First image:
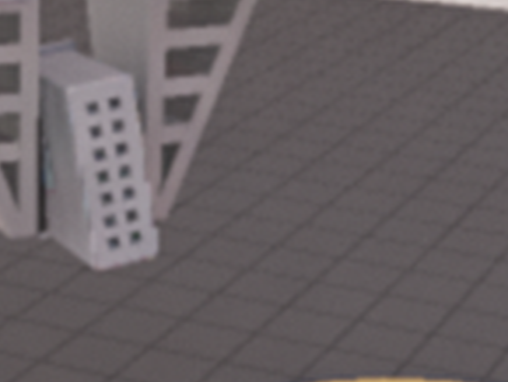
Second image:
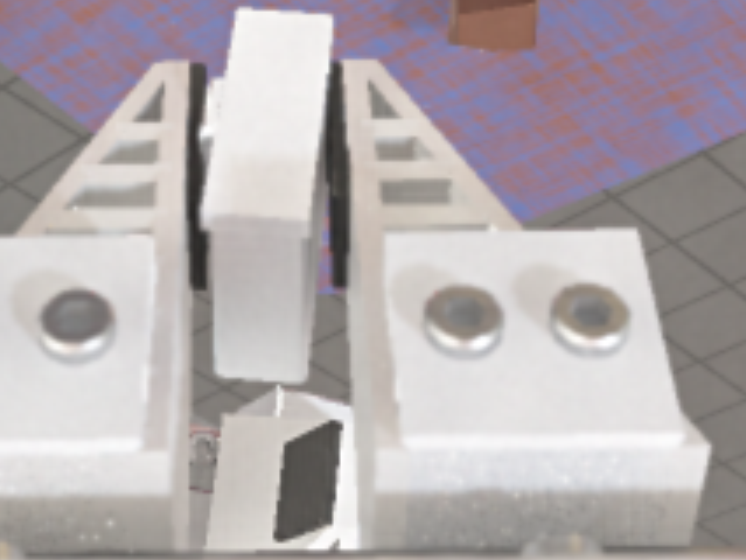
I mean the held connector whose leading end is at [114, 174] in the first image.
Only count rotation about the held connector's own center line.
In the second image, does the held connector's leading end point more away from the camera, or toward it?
away
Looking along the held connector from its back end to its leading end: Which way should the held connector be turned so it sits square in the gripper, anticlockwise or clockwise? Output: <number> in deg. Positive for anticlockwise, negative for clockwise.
+7
